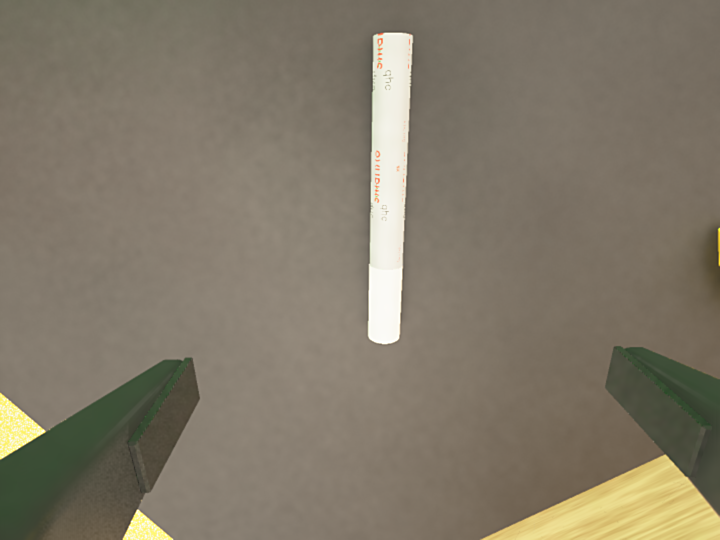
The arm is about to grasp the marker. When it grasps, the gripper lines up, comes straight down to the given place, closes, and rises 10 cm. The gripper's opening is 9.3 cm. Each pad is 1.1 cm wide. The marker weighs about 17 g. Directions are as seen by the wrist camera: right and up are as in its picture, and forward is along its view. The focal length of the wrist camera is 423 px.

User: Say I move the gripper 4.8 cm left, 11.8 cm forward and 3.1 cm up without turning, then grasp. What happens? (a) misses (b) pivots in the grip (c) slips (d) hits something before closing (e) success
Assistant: d

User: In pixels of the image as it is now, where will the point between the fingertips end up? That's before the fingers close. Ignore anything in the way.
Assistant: (284, 255)

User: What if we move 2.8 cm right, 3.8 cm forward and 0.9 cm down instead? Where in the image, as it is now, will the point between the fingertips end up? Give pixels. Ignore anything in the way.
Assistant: (480, 371)

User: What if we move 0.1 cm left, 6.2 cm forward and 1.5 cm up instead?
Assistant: (383, 290)

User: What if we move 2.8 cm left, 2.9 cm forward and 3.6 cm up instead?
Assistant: (297, 225)

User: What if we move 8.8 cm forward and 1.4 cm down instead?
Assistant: (382, 354)

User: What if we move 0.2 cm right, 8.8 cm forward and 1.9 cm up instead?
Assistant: (387, 278)

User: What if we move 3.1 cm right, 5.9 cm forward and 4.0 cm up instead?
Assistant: (472, 224)
